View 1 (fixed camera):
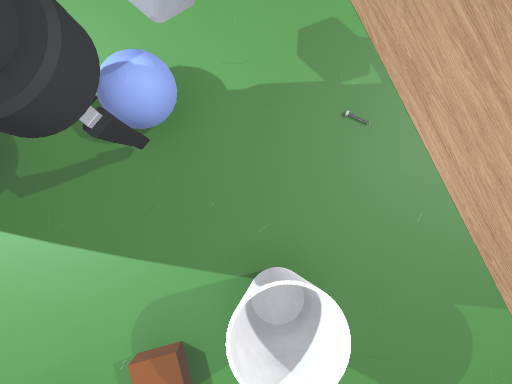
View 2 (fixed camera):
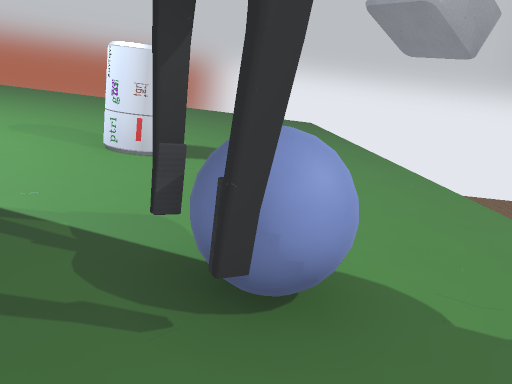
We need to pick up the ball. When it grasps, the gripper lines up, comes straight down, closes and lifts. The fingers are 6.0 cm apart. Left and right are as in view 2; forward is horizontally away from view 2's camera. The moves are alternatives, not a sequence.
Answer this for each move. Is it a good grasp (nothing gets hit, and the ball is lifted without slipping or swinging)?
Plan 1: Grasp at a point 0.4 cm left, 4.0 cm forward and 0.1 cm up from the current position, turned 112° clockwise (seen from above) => No.
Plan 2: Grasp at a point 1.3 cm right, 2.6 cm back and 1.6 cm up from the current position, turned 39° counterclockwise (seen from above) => No.
